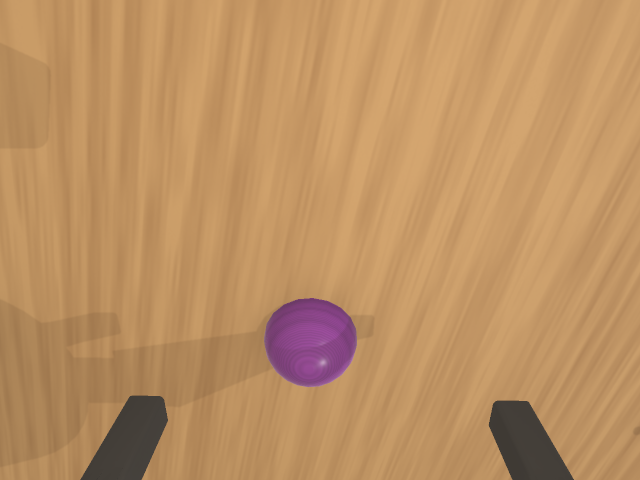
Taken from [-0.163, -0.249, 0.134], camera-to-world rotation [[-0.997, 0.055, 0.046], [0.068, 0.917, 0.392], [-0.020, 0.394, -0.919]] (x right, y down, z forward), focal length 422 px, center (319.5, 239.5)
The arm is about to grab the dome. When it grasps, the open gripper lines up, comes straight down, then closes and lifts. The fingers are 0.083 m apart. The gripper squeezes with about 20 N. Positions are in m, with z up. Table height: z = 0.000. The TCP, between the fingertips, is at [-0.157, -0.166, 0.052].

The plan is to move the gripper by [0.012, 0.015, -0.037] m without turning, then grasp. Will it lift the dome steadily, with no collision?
No
